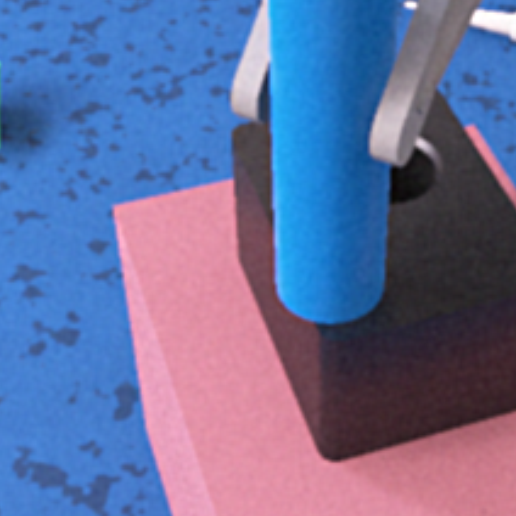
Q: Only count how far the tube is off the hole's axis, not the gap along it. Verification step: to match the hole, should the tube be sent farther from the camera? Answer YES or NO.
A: YES
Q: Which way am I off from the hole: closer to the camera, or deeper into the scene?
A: Closer to the camera.
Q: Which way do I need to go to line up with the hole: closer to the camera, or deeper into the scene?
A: Deeper into the scene.
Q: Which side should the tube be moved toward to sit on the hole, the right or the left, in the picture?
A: right
